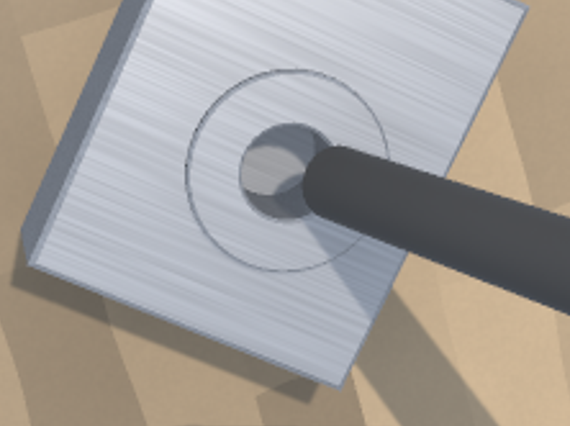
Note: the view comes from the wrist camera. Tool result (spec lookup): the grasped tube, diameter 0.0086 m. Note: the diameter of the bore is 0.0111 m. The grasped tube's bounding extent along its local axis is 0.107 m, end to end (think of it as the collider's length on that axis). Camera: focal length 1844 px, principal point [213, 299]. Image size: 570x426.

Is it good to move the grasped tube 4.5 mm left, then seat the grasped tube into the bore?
No. Swing the grasped tube's tail end 17 deg left, pivoting on its tip. Then make that move, and slide it straight in.
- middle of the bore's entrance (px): [289, 173]
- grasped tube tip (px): [335, 182]
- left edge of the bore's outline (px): [242, 175]
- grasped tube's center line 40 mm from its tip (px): [543, 256]
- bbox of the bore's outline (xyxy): [242, 126, 336, 220]
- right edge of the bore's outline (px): [337, 172]
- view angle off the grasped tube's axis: 31 deg
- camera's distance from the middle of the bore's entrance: 21.3 cm
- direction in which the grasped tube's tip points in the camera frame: [-0.43, -0.23, 0.87]
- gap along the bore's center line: 4.0 mm
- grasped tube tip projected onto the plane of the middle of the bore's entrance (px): [328, 175]
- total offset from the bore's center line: 4.5 mm
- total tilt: 17 deg
